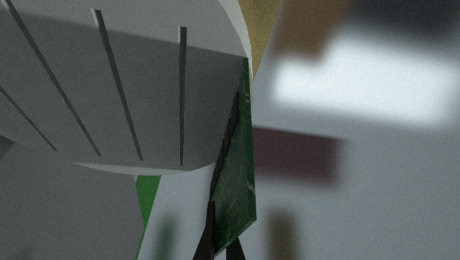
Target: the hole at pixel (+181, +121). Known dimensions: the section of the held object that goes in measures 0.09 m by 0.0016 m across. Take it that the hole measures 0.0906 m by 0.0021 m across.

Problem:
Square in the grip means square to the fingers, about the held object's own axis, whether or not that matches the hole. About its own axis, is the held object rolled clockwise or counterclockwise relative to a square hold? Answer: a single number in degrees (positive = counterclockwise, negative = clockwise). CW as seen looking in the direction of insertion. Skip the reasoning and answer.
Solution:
-10

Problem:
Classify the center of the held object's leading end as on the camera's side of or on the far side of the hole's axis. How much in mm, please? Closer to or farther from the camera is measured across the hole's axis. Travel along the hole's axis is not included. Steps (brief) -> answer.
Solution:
Leading end at (224, 134), hole at (181, 121)
Gap along the axis ≈ 0.1 mm
Pushed straight in, it lands at (224, 134)
Its miss has a component of 7.4 px away from the camera
Scale that way ≈ 1.24 px/mm
Offset = 7.4 / 1.24 = 6.0 mm
Final answer: 6.0 mm to the far side

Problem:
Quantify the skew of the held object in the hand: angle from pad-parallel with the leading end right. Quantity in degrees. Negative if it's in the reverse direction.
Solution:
2

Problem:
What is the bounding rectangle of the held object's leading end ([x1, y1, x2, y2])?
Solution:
[212, 62, 246, 171]

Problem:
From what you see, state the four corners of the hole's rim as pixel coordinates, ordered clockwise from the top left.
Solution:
(179, 32), (186, 33), (182, 164), (179, 164)

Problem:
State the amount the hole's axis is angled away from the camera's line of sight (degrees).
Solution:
51

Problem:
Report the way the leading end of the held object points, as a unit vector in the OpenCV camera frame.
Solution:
[0.03, -0.79, 0.61]

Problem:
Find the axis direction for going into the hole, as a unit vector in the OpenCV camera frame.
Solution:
[0.03, -0.79, 0.61]

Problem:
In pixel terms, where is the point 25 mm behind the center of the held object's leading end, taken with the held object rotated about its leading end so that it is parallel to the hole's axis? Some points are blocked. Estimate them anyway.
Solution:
(222, 179)

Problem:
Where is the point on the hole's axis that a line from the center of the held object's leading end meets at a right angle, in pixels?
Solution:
(181, 121)
